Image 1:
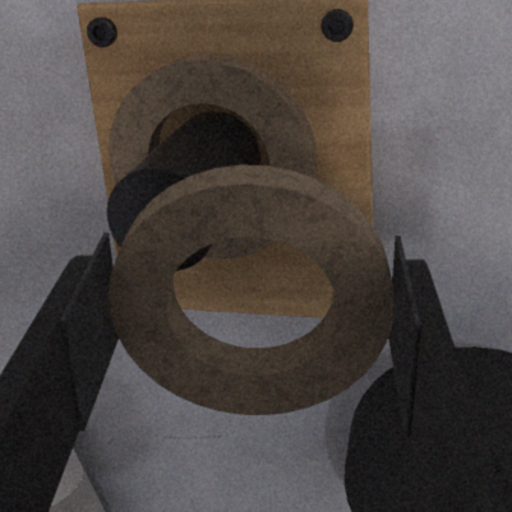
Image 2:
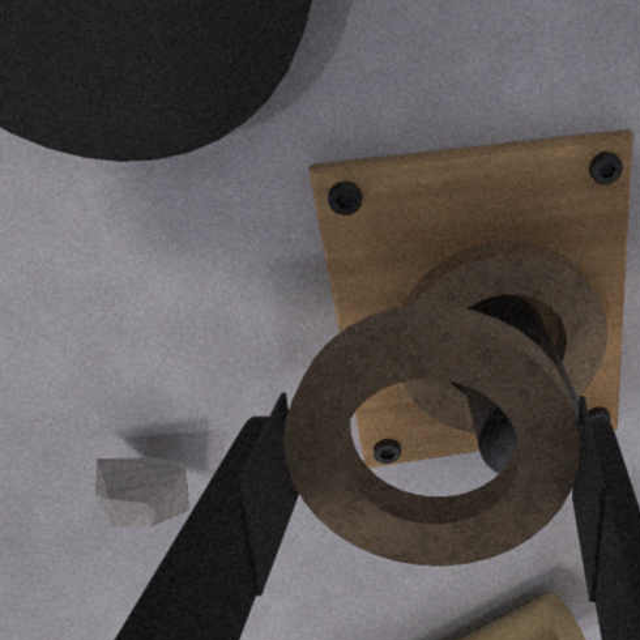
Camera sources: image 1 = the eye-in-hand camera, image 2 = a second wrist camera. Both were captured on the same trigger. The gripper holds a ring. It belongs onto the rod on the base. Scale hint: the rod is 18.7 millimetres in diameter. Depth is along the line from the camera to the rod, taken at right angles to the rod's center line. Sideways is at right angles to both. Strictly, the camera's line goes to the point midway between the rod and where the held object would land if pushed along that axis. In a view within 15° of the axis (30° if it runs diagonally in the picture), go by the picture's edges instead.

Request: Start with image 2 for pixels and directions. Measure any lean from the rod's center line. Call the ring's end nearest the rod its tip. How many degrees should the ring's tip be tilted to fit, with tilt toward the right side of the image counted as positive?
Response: -8.6°
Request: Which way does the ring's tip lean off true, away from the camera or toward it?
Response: Away
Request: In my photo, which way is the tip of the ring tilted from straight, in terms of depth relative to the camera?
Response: Away from the camera
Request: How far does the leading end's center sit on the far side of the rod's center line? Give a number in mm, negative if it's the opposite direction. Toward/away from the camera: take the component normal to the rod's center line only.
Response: -10.5
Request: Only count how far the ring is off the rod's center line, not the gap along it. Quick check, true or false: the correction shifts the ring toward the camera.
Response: False
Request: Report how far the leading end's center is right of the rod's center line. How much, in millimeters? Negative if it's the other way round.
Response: -15.0
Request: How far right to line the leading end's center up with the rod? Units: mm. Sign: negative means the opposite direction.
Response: 15.0
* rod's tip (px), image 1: (159, 221)
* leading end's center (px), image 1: (254, 284)
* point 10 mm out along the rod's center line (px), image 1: (135, 250)
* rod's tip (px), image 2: (534, 437)
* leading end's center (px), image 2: (434, 430)
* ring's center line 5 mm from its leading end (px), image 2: (432, 450)
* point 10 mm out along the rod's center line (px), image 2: (549, 481)
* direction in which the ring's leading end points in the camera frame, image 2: [0.02, -0.40, 0.91]
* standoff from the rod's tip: 4.2 mm
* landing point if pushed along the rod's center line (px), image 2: (431, 412)
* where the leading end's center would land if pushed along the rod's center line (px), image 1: (260, 270)
